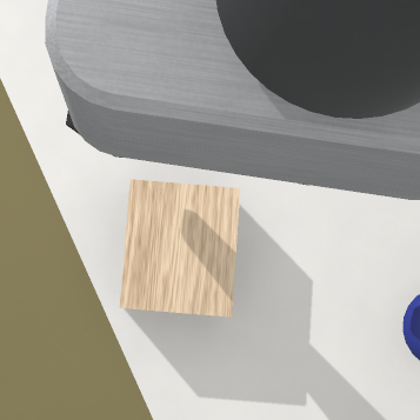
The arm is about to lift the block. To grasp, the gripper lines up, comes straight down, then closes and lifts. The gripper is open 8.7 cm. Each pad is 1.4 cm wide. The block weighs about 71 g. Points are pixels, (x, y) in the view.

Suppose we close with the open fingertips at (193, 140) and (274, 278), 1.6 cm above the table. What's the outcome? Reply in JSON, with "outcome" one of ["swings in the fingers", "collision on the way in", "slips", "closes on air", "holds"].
{"outcome": "slips"}
